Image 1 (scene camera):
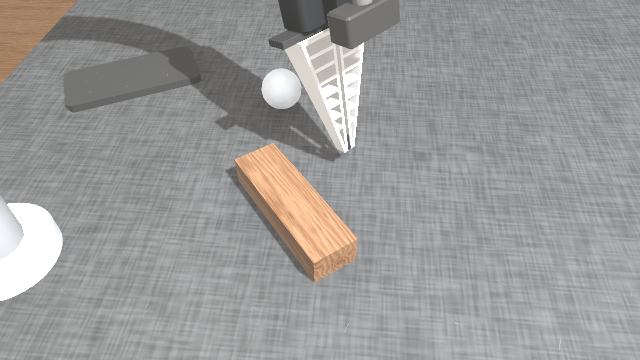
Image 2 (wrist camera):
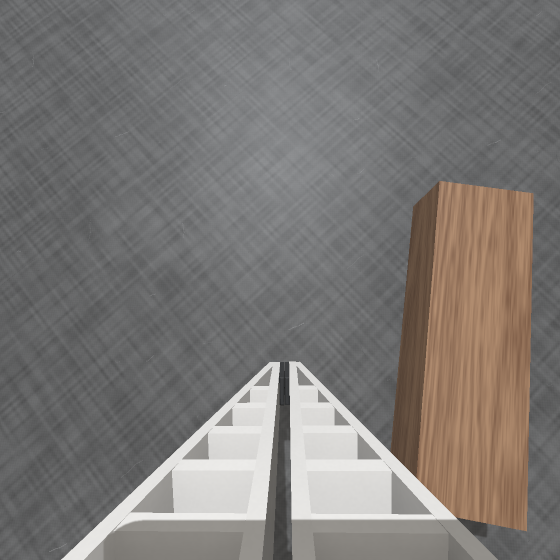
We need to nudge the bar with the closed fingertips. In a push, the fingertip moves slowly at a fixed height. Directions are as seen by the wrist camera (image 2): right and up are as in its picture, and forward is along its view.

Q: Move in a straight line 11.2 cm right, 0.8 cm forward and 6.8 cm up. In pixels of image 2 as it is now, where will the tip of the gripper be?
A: (529, 221)

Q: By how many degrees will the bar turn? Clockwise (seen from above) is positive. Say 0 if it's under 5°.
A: 32
